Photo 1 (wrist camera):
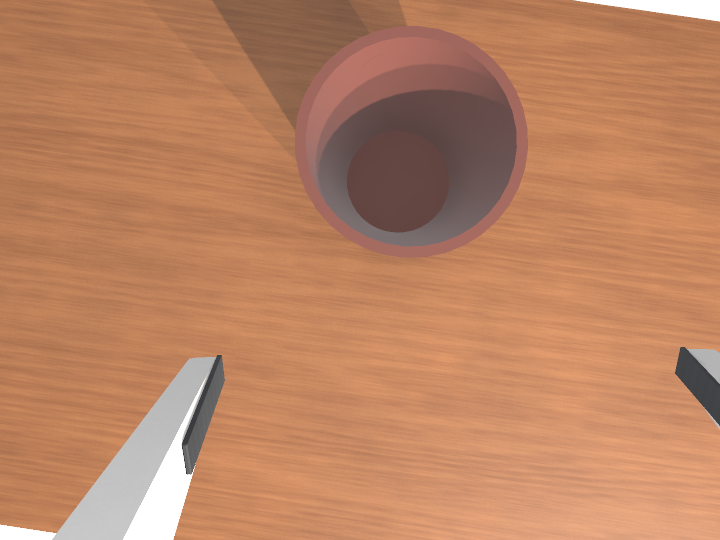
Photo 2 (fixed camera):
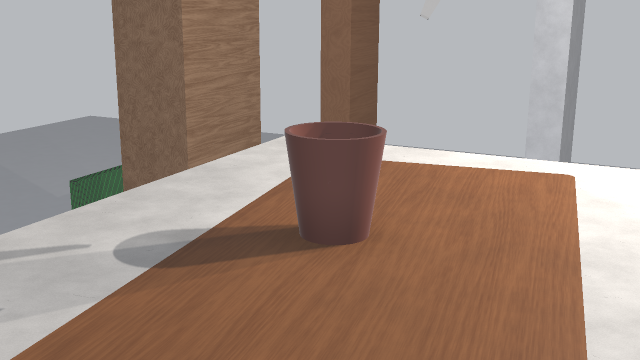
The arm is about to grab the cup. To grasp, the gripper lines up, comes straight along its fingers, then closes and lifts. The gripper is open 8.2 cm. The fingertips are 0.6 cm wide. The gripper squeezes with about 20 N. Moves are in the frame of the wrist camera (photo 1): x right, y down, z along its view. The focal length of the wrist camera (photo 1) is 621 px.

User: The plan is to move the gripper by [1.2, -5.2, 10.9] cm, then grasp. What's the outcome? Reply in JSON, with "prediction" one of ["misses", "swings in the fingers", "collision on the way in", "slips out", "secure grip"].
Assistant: {"prediction": "collision on the way in"}

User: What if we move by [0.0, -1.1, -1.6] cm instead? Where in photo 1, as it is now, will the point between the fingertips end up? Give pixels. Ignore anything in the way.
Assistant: [464, 309]

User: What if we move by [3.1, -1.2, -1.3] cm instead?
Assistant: [656, 299]

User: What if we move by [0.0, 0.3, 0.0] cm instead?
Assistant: [450, 378]

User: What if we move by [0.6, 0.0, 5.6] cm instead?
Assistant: [441, 332]

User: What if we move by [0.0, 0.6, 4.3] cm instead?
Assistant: [425, 361]

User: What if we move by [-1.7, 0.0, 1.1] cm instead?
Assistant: [358, 355]

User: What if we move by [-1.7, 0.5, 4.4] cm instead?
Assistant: [358, 356]
